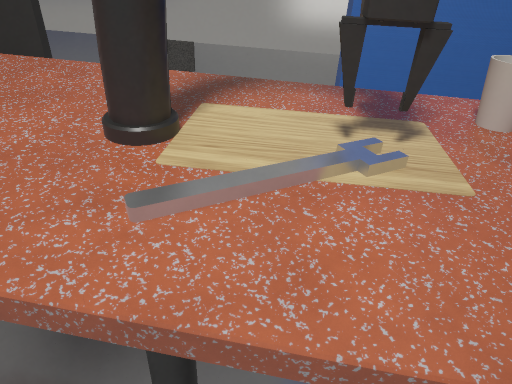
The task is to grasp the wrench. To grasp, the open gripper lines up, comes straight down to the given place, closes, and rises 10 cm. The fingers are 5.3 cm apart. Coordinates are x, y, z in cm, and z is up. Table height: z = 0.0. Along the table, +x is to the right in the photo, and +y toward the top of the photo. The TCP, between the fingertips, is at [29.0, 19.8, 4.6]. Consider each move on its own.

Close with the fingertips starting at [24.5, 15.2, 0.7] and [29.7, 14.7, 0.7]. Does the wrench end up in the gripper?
No

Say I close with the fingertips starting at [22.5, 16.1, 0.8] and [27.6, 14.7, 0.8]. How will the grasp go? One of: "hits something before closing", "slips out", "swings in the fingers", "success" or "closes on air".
hits something before closing
